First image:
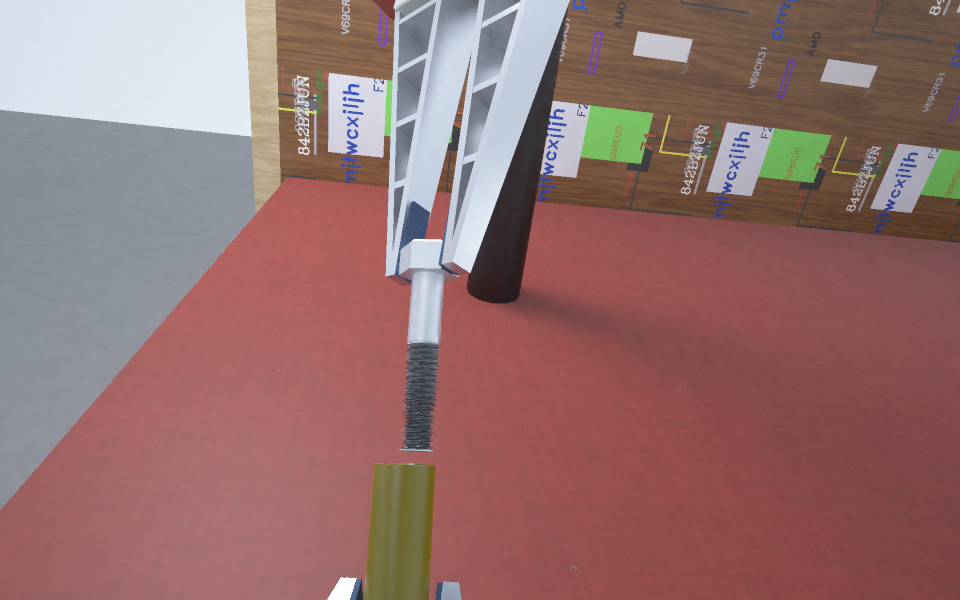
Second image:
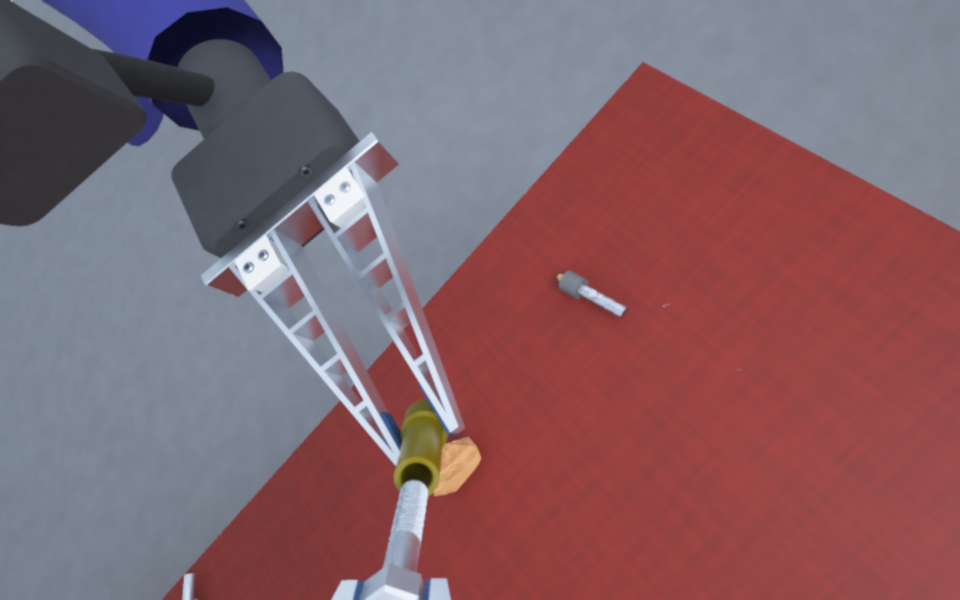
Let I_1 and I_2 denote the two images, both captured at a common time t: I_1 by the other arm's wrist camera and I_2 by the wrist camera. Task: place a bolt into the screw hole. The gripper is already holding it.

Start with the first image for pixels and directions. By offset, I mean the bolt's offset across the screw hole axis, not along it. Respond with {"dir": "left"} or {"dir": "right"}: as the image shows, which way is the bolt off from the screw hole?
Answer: {"dir": "right"}

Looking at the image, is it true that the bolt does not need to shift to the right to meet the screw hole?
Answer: Yes

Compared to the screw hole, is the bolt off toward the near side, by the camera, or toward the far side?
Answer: Toward the far side, 2 mm.

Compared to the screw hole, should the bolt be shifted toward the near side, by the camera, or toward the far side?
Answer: Toward the near side, 2 mm.

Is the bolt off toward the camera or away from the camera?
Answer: away from the camera
